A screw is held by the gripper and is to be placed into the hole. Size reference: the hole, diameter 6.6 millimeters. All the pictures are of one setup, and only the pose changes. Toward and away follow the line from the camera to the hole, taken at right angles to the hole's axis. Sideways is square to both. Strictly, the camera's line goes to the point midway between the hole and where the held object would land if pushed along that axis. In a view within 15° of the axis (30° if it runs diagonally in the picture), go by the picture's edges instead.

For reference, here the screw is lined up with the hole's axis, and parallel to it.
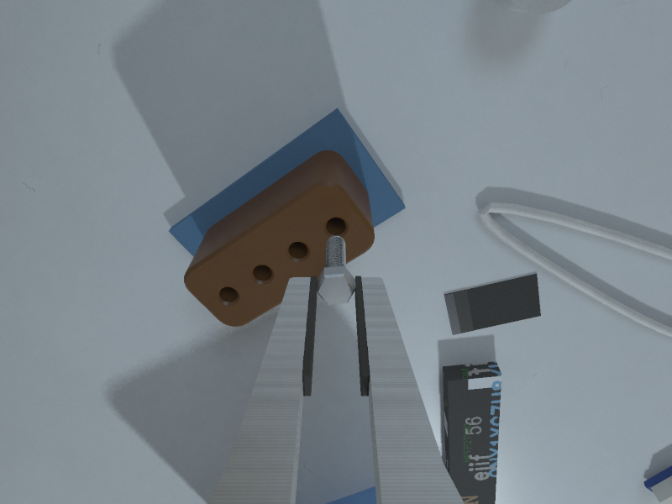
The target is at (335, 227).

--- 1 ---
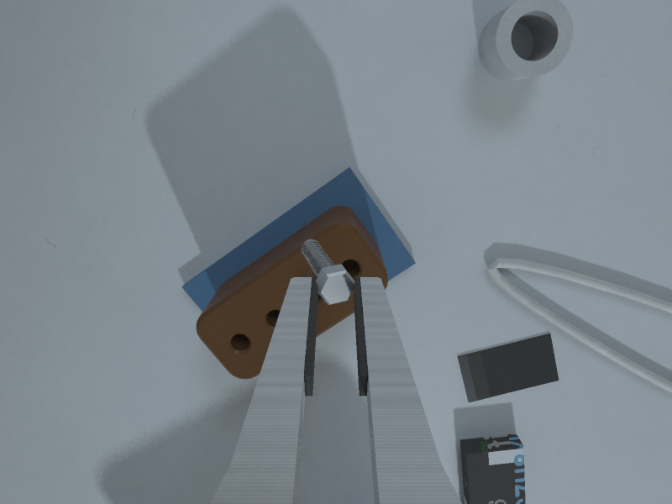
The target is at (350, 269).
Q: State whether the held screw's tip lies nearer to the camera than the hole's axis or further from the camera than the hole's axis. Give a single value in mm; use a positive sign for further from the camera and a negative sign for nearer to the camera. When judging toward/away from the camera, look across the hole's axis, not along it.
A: -9.9

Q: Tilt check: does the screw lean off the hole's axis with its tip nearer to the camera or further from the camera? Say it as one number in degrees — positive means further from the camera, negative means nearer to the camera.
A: -10

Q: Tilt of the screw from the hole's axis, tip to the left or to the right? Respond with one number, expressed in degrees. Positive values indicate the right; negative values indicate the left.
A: -19
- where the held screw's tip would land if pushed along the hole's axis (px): (311, 239)

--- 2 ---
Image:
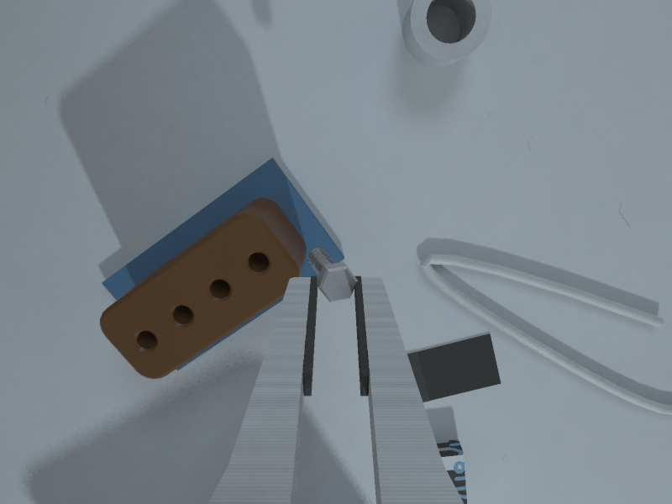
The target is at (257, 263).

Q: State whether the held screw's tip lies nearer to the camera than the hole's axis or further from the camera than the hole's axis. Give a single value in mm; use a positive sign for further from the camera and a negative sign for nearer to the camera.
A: -9.4

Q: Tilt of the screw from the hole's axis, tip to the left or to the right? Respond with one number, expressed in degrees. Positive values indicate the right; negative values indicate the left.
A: -15
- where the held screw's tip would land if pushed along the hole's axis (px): (317, 255)

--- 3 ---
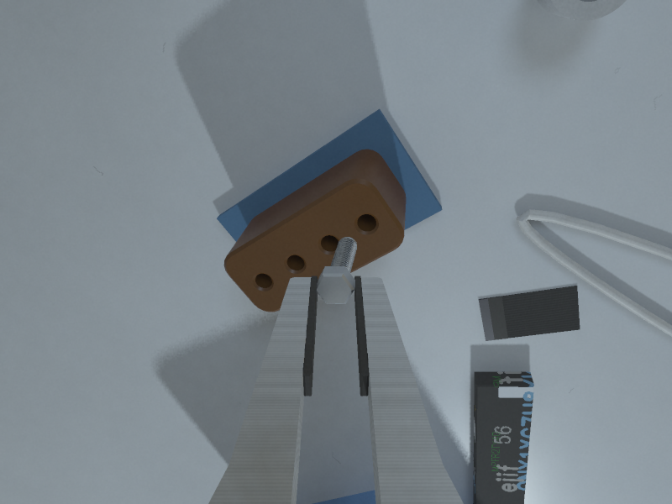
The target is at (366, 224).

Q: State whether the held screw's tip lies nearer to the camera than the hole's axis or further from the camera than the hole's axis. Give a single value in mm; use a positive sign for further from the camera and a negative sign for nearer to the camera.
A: -0.5

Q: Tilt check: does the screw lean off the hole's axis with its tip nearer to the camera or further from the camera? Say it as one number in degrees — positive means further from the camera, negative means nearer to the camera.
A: 1

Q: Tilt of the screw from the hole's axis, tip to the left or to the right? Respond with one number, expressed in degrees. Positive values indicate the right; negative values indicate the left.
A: 1
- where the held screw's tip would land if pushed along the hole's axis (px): (354, 219)

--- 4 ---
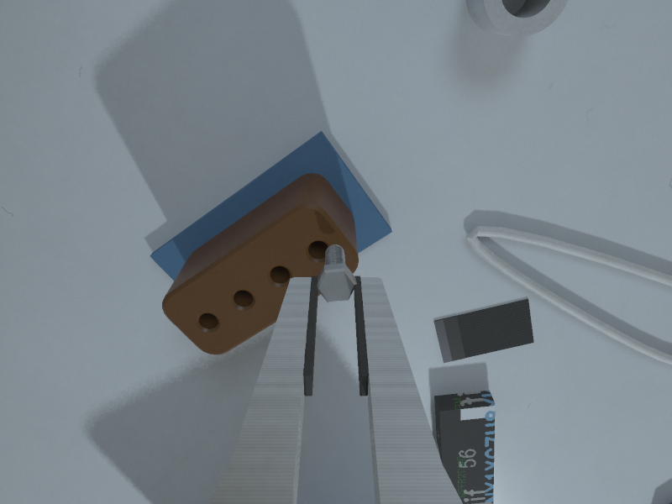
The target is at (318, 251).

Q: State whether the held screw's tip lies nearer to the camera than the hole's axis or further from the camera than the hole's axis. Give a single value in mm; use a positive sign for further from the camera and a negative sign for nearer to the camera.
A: -1.2

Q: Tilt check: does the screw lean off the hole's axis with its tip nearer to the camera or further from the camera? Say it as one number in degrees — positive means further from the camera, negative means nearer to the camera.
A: 6

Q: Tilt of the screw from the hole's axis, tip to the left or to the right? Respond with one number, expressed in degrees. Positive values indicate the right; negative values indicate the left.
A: 0
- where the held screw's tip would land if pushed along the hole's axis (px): (334, 248)

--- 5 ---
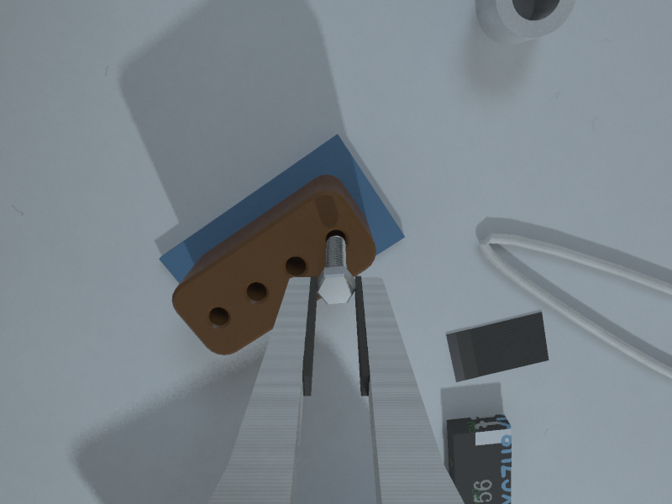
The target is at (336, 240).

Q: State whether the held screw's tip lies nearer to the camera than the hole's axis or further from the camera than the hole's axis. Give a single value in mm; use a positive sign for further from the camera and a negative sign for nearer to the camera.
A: -0.1

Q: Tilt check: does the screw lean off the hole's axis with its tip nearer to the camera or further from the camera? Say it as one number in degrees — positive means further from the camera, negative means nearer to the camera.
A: -12

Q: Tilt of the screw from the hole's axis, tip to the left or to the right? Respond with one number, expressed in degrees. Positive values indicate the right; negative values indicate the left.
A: 2
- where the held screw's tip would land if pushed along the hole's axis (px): (335, 240)

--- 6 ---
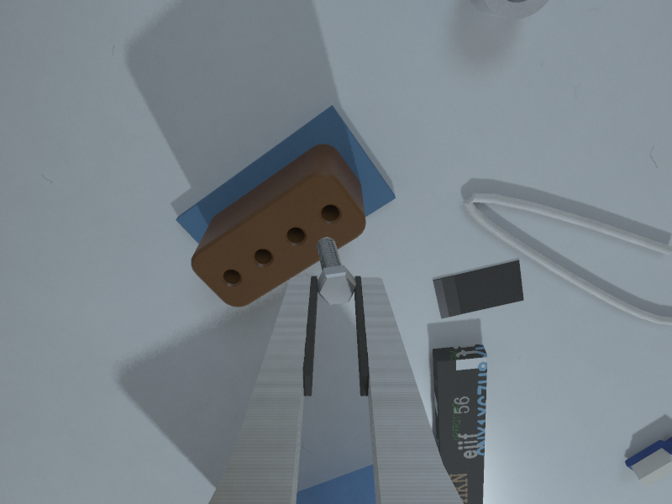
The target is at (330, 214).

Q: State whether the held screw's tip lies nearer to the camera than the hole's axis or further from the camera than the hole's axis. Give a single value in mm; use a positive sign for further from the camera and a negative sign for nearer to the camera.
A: -1.8

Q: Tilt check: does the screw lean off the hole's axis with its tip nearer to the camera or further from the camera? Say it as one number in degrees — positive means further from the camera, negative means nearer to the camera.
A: 2

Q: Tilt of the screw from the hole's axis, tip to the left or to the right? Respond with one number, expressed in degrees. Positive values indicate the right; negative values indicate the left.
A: -8
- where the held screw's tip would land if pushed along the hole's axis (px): (327, 209)

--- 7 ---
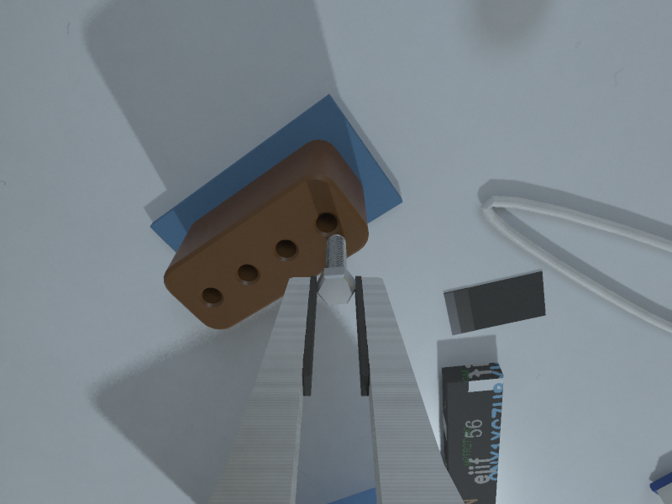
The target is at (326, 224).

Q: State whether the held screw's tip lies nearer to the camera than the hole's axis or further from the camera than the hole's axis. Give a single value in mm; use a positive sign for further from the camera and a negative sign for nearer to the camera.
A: 5.8

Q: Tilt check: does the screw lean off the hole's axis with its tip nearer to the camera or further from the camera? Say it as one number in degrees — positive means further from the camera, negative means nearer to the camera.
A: 0

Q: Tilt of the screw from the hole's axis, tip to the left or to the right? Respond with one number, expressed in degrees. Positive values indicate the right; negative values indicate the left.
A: 0
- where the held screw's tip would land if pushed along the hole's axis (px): (336, 241)
